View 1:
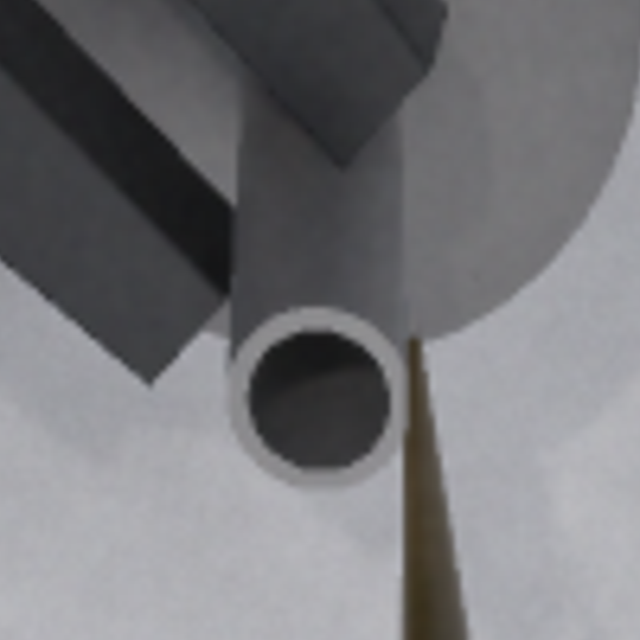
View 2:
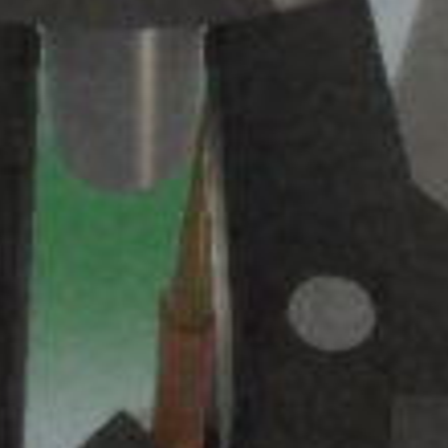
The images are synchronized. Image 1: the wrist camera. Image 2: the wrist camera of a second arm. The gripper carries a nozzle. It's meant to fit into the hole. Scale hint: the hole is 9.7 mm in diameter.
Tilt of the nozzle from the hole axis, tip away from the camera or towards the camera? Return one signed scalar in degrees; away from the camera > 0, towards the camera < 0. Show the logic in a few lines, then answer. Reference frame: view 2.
Tip at x=208, y=106
50 mm back along its center line: x=189, y=313
If it were straight, that would be at x=187, y=320
The difference has a component of 7.7 px away from the camera
At about 8.36 px/mm, that's 7.7 / 8.36 = 0.9 mm
Its back end leans asin(0.9 / 50) = 1° that way, so its tip points towards the camera
=> -1
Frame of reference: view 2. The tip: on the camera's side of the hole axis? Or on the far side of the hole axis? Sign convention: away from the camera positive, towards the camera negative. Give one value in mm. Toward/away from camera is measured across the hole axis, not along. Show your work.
View 2: tip at x=208, y=106, hole at x=122, y=125
View 1: tip at x=414, y=344, hole at x=319, y=402
Let g be the gap along the axis, d the offset away from view 2's camera, and s the offset to the right in view 2
s ≈ 7.2 mm
In view 2 it looks -1.6 mm out along the axis: 0.47 g - 0.88 d + 0.05 s = -1.6
In view 1 it looks -3.7 mm out along the axis: 0.46 g + 0.55 d - 0.7 s = -3.7
Solving: g = 0.2 mm, d = 2.3 mm
=> 2.3
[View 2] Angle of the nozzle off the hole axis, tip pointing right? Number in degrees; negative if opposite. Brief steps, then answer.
Tip at x=208, y=106
50 mm back along its center line: x=189, y=313
If it were straight, that would be at x=187, y=320
The difference has a component of 1.5 px right
At about 8.9 px/mm, that's 1.5 / 8.9 = 0.2 mm
Its back end leans asin(0.2 / 50) = 0° that way
=> 0
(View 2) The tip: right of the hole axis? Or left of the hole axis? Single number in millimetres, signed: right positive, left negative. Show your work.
Tip at x=208, y=106, hole at x=122, y=125
Gap along the axis ≈ 0.2 mm
Pushed straight in, it lands at x=208, y=106
Its miss has a component of 84.9 px right
Scale that way ≈ 11.75 px/mm
Offset = 84.9 / 11.75 = 7.2 mm
=> 7.2
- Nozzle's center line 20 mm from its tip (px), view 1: x=426, y=508
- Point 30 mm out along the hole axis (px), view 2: x=122, y=265
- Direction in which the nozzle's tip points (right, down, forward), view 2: [0.00, -0.48, -0.88]
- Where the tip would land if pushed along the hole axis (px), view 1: x=414, y=343
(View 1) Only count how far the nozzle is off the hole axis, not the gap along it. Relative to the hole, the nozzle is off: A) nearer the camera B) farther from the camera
A
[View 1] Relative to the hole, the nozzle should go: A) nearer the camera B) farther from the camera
B
